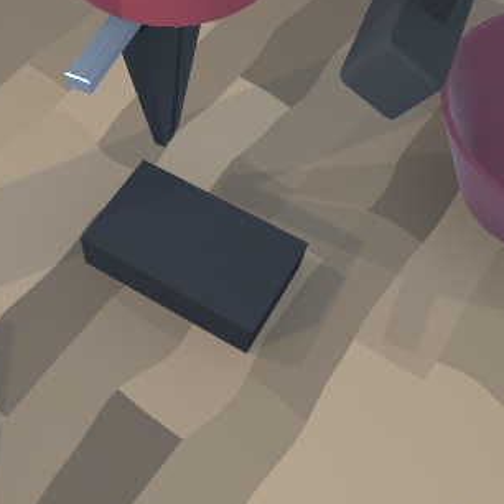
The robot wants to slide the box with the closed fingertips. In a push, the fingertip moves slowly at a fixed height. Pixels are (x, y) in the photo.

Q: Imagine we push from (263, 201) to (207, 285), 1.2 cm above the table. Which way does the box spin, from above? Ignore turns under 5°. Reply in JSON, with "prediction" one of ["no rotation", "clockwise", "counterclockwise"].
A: {"prediction": "clockwise"}
